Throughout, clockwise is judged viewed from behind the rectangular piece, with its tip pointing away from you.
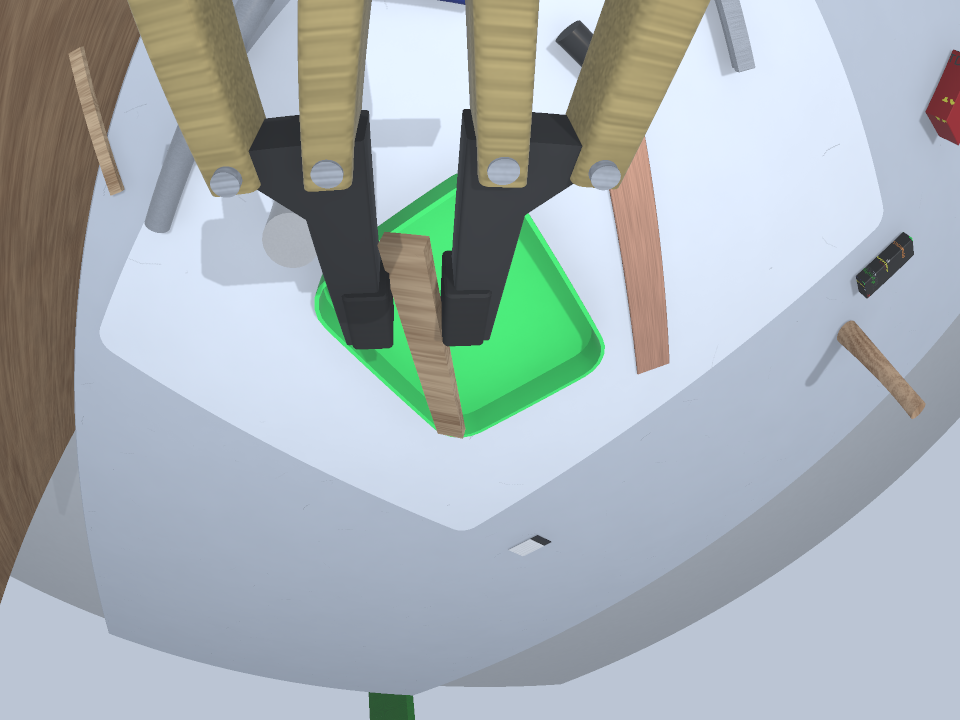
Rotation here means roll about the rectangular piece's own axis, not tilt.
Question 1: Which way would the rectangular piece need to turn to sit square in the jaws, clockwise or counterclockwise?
Counterclockwise
